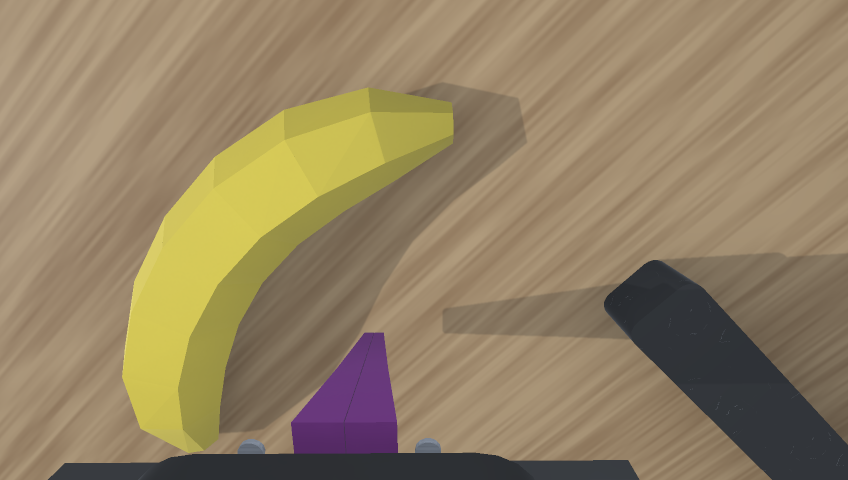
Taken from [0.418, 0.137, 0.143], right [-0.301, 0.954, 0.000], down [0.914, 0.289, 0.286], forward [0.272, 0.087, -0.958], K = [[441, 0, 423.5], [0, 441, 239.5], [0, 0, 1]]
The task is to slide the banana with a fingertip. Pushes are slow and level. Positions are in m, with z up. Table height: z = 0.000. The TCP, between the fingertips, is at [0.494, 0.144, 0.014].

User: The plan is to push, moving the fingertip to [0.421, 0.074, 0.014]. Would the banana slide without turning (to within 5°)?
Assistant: No.
